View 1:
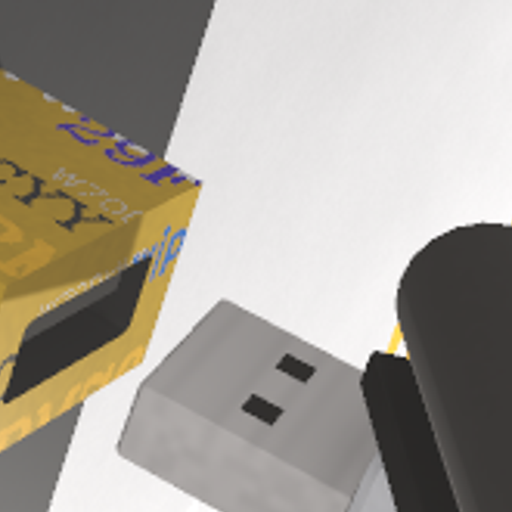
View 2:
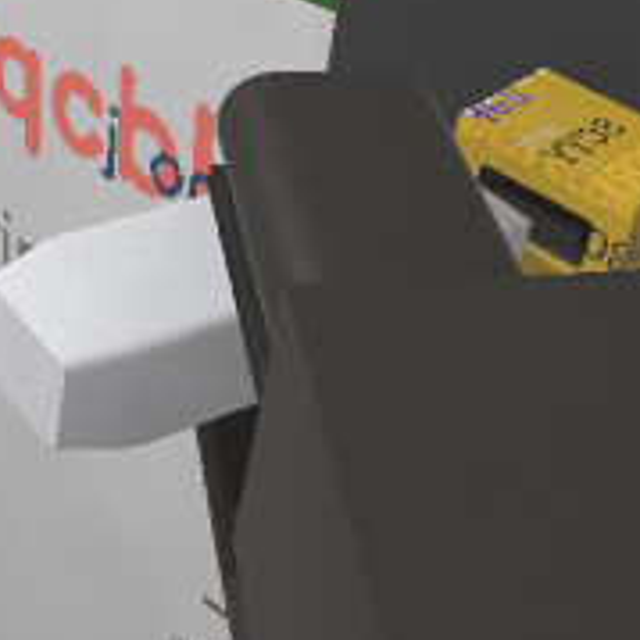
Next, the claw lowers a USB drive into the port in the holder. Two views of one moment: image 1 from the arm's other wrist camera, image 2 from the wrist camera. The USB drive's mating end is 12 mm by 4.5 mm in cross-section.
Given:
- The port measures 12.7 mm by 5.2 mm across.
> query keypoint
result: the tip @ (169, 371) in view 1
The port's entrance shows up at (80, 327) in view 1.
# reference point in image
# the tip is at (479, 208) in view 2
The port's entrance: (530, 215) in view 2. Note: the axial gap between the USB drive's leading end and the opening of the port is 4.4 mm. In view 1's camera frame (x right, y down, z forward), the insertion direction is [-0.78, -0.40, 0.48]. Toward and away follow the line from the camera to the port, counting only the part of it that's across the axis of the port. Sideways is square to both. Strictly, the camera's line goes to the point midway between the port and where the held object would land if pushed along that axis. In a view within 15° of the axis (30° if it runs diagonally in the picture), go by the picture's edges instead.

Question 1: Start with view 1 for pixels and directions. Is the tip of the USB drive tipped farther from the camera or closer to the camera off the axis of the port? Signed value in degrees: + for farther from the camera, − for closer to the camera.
-8

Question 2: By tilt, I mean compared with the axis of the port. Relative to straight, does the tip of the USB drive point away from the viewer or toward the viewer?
toward

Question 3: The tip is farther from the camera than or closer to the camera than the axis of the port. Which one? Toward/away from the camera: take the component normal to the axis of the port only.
Farther

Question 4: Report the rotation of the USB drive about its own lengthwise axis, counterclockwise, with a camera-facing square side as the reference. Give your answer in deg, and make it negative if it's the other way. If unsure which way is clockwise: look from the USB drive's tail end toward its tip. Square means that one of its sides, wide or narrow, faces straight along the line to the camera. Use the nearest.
31

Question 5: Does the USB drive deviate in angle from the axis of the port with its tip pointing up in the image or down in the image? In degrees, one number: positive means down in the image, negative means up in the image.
3

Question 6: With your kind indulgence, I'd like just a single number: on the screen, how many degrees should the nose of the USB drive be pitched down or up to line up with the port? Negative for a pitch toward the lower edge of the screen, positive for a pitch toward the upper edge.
+3°

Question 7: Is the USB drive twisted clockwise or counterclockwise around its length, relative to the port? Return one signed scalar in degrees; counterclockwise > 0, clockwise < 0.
0
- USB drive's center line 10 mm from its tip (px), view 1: (340, 464)
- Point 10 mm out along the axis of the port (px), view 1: (238, 425)
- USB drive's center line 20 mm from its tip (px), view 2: (305, 271)
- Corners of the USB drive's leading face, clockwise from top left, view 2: (439, 154), (533, 220), (521, 263), (429, 196)
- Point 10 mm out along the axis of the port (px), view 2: (464, 258)
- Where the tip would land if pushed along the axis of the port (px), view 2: (508, 190)
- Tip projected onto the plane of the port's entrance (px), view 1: (102, 330)

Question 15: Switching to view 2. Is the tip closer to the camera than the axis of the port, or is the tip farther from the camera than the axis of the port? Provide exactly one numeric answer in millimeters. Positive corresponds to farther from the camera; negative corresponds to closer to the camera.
1

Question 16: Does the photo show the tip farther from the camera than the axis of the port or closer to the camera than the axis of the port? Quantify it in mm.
1 mm farther
